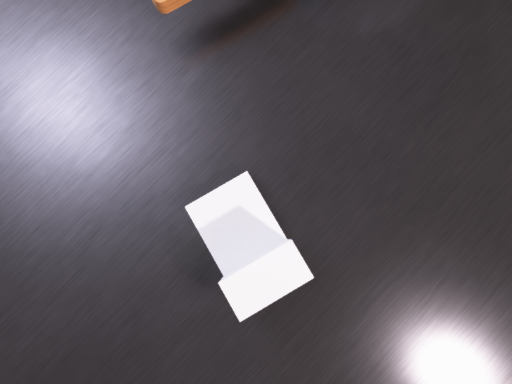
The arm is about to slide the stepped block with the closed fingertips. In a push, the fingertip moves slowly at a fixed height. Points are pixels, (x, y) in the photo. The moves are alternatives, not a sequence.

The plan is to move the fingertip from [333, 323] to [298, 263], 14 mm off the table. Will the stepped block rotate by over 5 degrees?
Yes

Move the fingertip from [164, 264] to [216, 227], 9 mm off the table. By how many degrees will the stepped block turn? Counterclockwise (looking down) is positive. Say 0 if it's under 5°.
-19

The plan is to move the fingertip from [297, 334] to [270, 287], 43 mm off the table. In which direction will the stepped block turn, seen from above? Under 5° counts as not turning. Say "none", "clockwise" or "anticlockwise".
none

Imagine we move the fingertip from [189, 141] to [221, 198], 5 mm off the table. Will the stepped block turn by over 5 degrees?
No.

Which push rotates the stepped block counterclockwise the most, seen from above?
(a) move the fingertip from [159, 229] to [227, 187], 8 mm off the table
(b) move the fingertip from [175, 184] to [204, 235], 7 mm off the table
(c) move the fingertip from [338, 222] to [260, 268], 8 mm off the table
(b)
